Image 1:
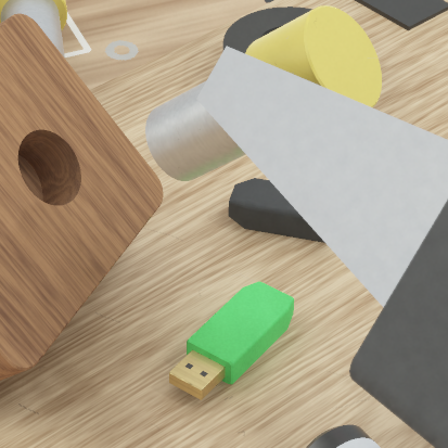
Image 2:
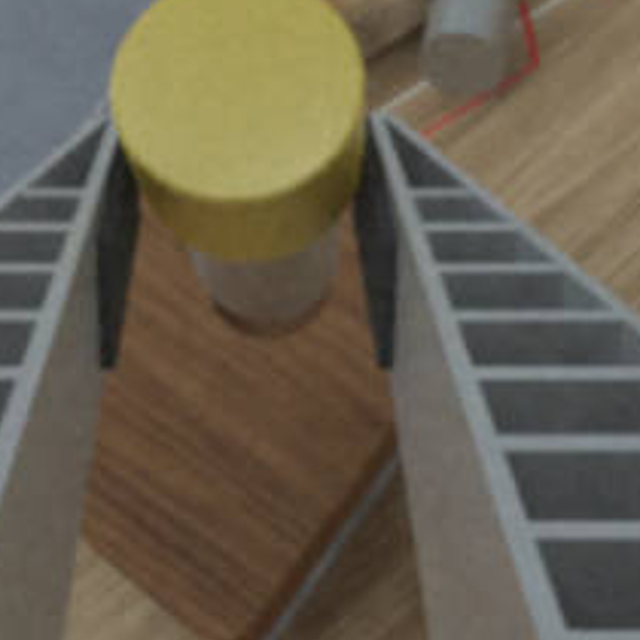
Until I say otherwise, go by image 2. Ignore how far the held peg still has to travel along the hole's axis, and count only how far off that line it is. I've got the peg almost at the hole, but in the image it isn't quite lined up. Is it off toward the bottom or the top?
bottom

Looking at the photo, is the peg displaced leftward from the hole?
No

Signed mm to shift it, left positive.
3.3 mm

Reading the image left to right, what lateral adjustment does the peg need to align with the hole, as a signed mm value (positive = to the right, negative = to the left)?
-3.3 mm
